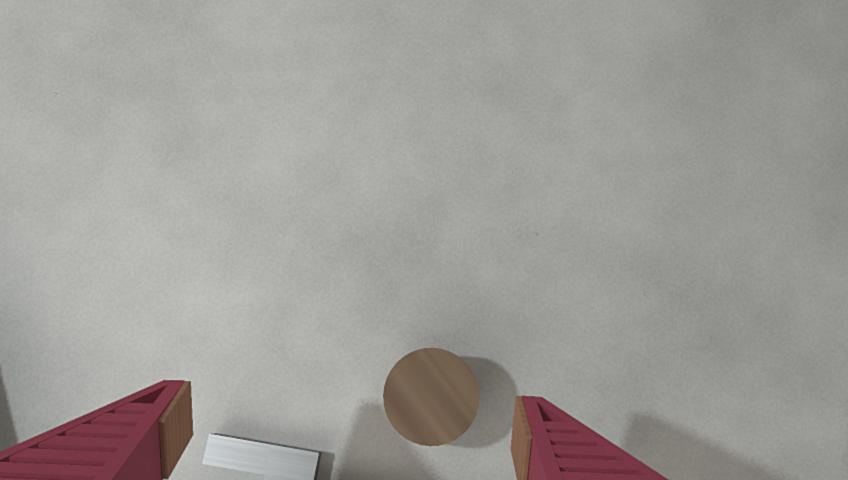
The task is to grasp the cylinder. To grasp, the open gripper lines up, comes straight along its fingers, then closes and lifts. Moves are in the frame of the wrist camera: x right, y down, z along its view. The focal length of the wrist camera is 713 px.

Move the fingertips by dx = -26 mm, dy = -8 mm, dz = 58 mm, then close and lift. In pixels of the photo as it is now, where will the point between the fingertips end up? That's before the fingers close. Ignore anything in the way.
(280, 333)

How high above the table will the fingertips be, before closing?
10 mm

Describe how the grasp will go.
A finger hits the cylinder on the way in.

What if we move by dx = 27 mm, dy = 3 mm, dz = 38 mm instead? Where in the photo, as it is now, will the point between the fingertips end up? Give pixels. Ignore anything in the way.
(476, 391)

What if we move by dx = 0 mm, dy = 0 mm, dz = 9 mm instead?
(359, 405)

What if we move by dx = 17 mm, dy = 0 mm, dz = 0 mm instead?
(438, 415)
